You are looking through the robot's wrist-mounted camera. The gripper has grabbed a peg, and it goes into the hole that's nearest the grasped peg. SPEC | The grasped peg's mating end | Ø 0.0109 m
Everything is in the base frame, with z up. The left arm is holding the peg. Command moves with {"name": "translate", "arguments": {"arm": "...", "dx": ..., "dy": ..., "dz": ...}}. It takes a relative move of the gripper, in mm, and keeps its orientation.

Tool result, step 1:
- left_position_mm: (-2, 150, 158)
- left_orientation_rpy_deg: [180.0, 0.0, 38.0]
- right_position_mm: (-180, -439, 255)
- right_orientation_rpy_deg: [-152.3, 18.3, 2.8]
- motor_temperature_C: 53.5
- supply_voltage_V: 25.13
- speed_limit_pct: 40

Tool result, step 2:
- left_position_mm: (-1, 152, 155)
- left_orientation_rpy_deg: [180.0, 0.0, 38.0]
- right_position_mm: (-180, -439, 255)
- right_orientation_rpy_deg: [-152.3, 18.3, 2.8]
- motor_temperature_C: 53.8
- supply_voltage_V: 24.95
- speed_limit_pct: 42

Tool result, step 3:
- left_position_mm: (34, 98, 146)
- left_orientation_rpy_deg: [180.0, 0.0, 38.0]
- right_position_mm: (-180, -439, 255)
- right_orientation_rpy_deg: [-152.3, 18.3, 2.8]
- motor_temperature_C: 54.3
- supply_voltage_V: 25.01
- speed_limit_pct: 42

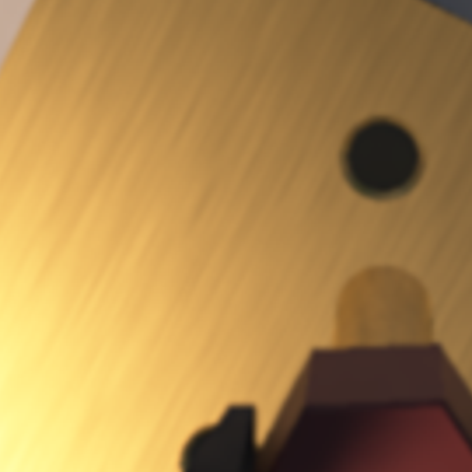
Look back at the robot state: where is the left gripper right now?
(34, 98, 146)
